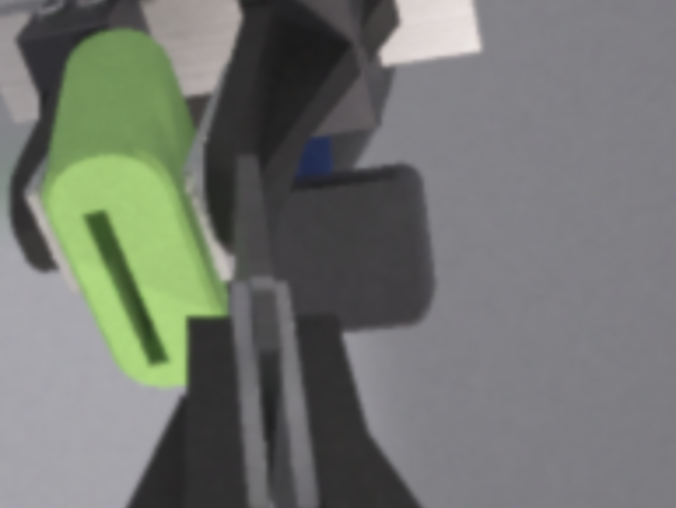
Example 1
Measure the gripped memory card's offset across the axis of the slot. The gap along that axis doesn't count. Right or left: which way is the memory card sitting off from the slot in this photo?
right
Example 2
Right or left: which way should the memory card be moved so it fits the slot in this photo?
left
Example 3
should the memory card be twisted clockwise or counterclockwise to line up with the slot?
counterclockwise
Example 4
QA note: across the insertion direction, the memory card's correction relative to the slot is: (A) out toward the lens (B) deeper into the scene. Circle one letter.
B
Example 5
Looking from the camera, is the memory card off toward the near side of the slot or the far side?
Near side
